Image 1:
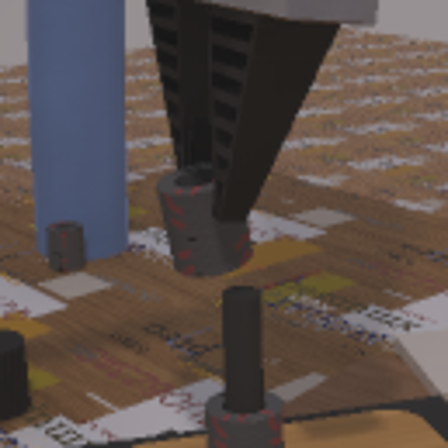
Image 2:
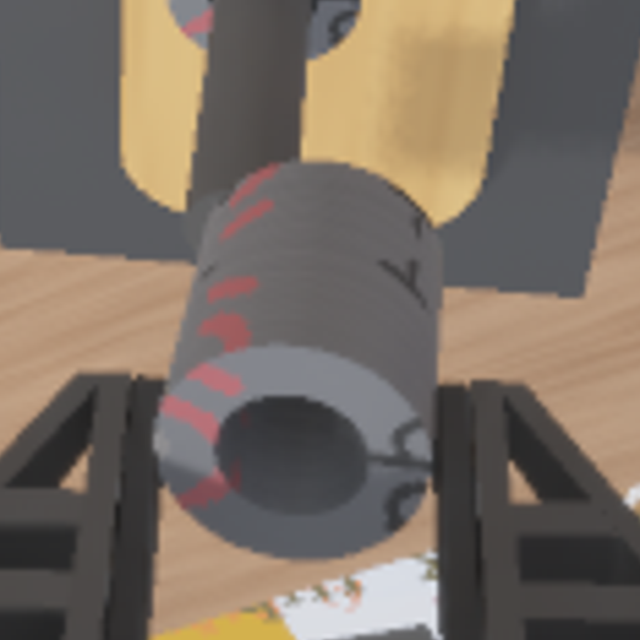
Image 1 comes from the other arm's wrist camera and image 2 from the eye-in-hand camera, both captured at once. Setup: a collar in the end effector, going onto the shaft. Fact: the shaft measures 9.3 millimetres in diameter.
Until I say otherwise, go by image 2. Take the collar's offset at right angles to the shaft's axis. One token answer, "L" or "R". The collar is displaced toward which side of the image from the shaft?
R
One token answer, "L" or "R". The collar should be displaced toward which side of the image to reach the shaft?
L
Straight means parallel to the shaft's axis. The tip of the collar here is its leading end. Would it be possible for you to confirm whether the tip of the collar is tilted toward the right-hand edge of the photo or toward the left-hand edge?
It is tilted toward the right-hand edge.
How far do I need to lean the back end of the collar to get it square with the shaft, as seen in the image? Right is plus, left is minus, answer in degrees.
4°
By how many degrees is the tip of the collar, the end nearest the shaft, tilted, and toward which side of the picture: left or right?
4° to the right
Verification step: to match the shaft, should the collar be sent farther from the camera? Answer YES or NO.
YES
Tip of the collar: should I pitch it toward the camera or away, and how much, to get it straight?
Toward, 11°
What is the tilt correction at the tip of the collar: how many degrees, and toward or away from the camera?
11° toward the camera
